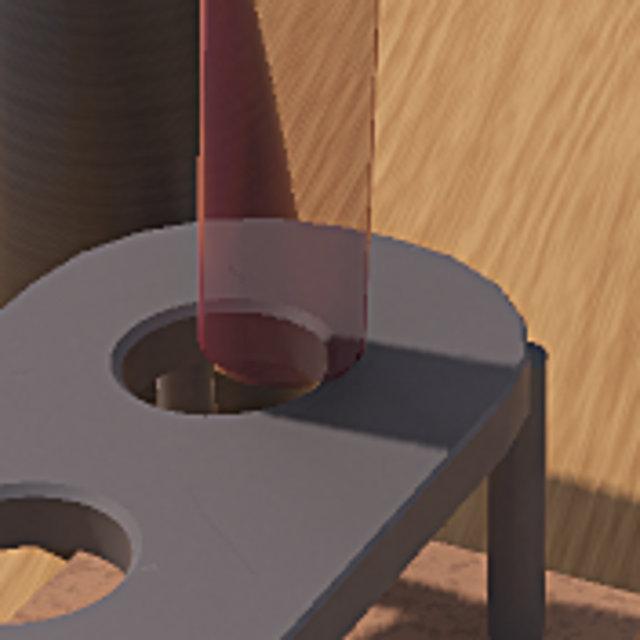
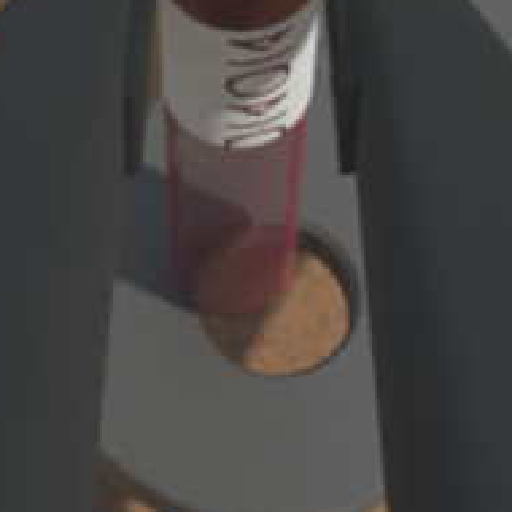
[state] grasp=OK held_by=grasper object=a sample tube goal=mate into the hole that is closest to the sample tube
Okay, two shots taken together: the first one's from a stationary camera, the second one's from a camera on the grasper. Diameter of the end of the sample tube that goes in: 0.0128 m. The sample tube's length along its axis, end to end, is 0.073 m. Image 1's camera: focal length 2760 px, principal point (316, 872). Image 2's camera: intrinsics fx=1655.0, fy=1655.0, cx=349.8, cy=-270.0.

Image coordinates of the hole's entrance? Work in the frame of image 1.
(224, 355)
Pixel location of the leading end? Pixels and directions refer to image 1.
(282, 352)
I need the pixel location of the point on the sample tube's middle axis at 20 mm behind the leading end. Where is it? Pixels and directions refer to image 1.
(287, 103)
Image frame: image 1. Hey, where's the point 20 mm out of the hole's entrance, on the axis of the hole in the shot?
(206, 115)
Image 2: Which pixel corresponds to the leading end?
(232, 259)
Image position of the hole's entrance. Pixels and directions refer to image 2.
(275, 292)
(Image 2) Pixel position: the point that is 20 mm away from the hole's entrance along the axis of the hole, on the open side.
(297, 196)
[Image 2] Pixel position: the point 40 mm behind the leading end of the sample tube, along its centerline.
(238, 56)
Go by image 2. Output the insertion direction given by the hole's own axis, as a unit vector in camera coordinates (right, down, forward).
[-0.13, 0.69, 0.71]
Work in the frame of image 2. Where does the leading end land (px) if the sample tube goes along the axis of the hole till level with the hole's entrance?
(231, 266)
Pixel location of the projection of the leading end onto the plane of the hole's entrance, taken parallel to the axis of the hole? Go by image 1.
(283, 370)
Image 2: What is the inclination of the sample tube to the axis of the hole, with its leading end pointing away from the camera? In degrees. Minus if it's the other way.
3
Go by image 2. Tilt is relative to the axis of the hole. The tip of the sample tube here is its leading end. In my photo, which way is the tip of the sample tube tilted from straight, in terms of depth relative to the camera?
Away from the camera
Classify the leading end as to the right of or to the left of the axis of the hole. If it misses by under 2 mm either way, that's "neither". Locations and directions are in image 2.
Left
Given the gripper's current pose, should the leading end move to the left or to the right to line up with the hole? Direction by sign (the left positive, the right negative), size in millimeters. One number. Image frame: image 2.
-5.0
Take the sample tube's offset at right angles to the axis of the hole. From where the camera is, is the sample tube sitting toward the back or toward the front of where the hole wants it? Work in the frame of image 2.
back
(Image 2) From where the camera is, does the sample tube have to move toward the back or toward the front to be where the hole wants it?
front
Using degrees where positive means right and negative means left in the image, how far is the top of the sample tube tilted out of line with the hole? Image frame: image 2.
-4°
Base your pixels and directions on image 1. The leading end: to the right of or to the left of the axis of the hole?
Right
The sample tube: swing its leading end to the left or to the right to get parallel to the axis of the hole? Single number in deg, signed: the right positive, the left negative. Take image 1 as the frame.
4
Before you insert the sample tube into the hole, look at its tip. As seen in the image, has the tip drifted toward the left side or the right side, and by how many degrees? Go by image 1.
The left side, 4 degrees
